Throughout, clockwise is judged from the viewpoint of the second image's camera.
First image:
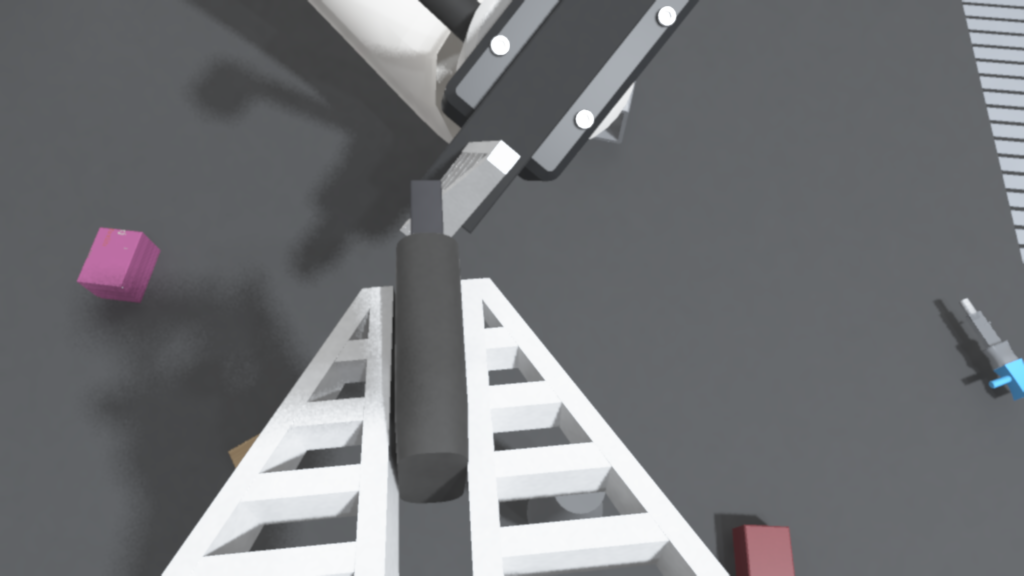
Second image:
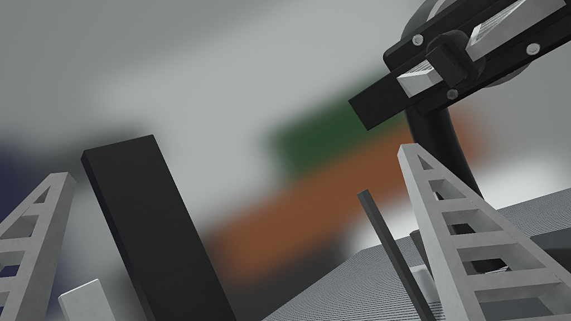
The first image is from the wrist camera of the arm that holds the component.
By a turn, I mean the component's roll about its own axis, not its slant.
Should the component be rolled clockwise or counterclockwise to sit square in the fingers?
Clockwise
